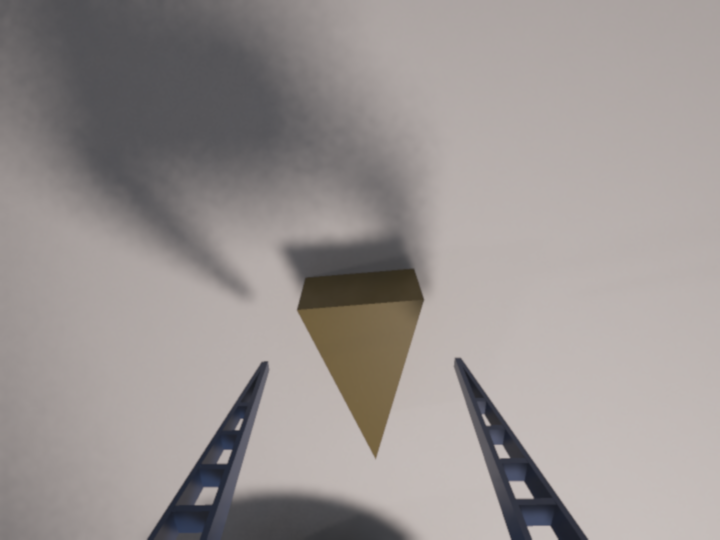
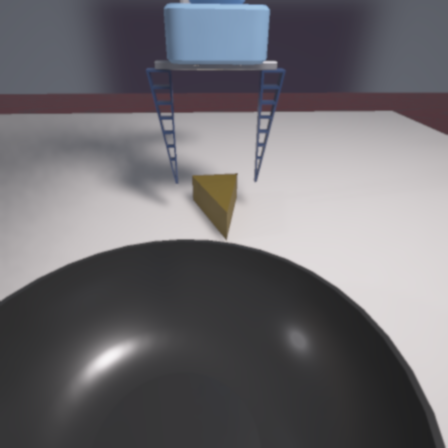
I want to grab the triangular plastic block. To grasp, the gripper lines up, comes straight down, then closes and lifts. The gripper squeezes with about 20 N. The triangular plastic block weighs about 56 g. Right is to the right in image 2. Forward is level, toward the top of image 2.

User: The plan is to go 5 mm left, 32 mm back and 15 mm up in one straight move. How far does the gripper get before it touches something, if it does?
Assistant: All the way
